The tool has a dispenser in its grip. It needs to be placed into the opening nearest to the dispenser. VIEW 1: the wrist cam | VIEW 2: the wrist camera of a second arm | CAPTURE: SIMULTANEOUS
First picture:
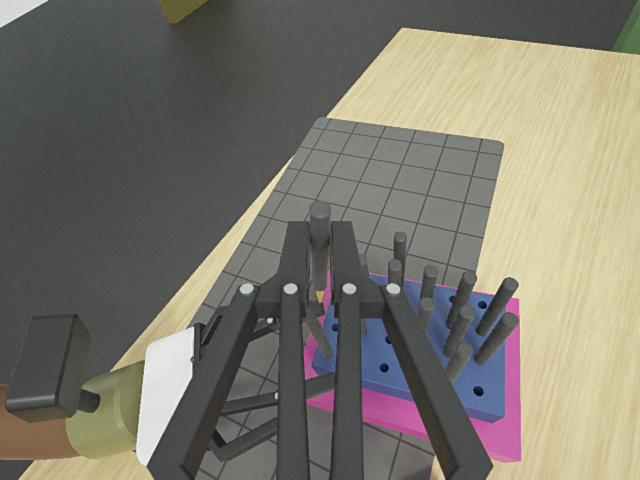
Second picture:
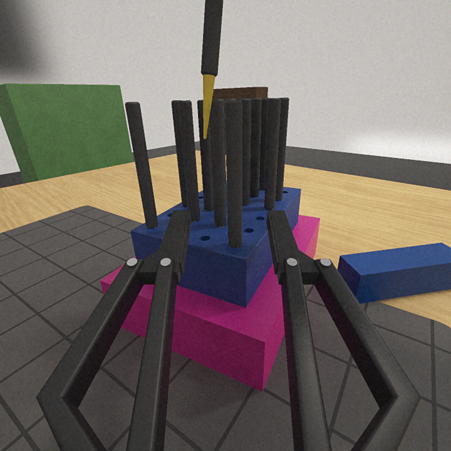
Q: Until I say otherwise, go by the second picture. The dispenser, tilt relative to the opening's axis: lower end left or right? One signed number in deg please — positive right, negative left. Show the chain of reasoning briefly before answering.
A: Lower end at [204, 138]
50 mm back along its center line: [212, 27]
If it were straight, that would be at [197, 21]
The difference has a component of 14.6 px right
At about 2.19 px/mm, that's 14.6 / 2.19 = 6.7 mm
Its upper end leans asin(6.7 / 50) = 8° that way, so its lower end points left
So: -8
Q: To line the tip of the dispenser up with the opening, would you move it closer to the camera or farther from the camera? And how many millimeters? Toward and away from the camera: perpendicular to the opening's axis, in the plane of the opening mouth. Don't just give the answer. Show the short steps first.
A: The second picture: lower end at [204, 138], opening at [204, 238]
The first picture: lower end at [320, 301], opening at [335, 327]
Let g be the gap along the axis, d the offset away from the second picture's camera, and s the offset to the right in the second picture
s ≈ 3.7 mm
In the second picture it looks 52.2 mm out along the axis: 0.88 g + 0.47 d - 0.01 s = 52.2
In the first picture it looks -3.6 mm across the axis (right is positive): 1.0 d - 0.05 s = -3.6
Solving: g = 61.2 mm, d = -3.4 mm
So: Farther, 3.4 mm
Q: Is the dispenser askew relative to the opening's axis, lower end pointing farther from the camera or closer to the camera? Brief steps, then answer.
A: If it were straight, the dispenser would be seen about 82° from end-on
It's seen about 90° from end-on
Its upper end leans 90 - 82 = 8° farther from the camera, so its lower end points closer to the camera
So: Closer
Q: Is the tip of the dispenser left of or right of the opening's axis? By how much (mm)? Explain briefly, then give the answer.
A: Lower end at [204, 138], opening at [204, 238]
Gap along the axis ≈ 61.2 mm
Pushed straight in, it lands at [210, 240]
Its miss has a component of 5.9 px right
Scale that way ≈ 1.59 px/mm
Offset = 5.9 / 1.59 = 3.7 mm
So: Right, 3.7 mm
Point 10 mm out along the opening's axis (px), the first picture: [334, 323]
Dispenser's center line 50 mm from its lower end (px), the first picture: [320, 270]
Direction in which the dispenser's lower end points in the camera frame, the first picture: [0.00, 0.48, 0.88]
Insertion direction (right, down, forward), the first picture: [0.17, 0.55, 0.82]
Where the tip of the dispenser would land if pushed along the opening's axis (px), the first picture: [332, 333]
